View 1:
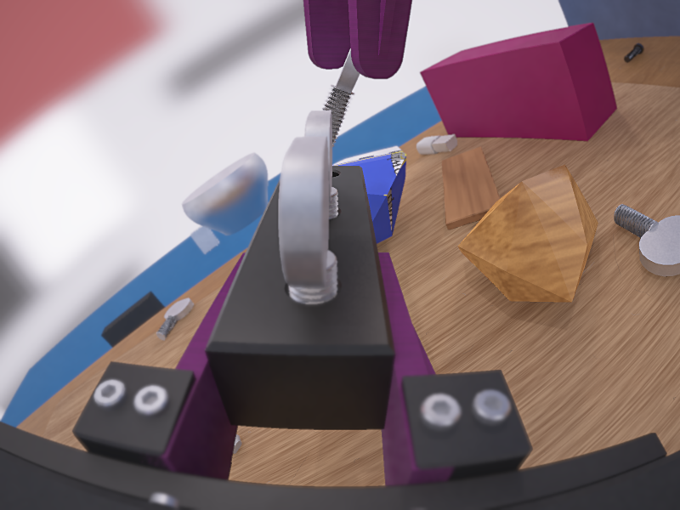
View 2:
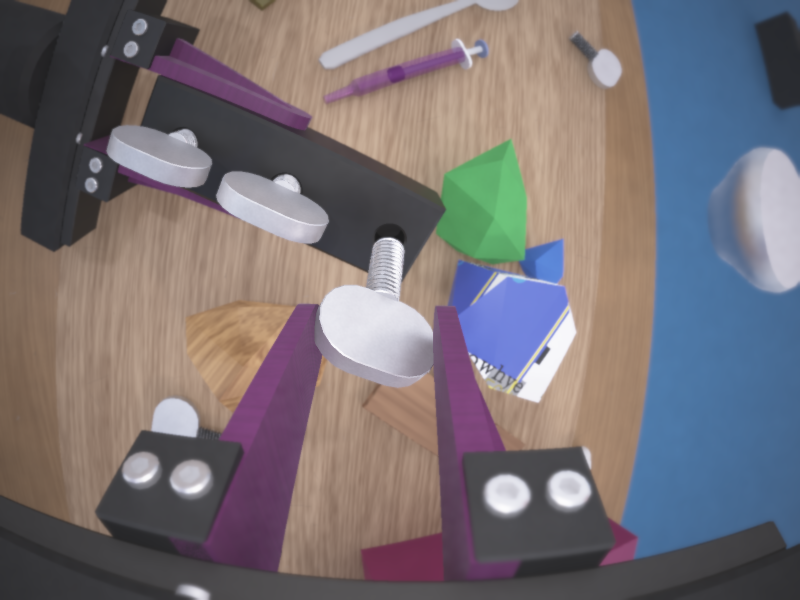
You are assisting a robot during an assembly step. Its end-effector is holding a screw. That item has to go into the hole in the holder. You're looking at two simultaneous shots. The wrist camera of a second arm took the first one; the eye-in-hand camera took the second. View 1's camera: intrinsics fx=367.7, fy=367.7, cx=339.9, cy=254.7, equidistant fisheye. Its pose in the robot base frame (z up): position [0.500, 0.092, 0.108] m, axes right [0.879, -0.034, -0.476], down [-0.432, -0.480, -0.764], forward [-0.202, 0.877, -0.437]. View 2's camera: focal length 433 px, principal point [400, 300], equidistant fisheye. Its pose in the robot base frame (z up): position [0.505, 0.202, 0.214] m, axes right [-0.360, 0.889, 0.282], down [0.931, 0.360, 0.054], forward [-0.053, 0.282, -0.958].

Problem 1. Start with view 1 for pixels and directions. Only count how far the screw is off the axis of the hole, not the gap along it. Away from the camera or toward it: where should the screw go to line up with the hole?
Away from it

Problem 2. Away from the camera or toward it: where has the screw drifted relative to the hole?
Toward it

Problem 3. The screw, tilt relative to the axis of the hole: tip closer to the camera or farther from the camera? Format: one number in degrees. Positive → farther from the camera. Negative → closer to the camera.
-2

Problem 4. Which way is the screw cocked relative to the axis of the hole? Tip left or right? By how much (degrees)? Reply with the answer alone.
left, 21 degrees

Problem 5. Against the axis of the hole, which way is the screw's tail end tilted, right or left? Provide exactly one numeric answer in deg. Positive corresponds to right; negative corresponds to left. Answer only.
+21
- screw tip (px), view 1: [322, 142]
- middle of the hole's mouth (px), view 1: [326, 173]
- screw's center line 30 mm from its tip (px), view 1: [350, 69]
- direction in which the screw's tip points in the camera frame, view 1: [-0.36, 0.83, 0.42]
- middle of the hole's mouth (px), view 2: [389, 239]
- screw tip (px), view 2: [388, 249]
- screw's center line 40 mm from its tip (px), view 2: [373, 357]
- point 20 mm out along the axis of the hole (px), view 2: [391, 264]
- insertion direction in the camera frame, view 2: [-0.06, -0.48, 0.87]
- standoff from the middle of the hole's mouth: 13 mm
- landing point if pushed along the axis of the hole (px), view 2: [387, 234]
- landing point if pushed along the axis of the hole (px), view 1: [322, 174]
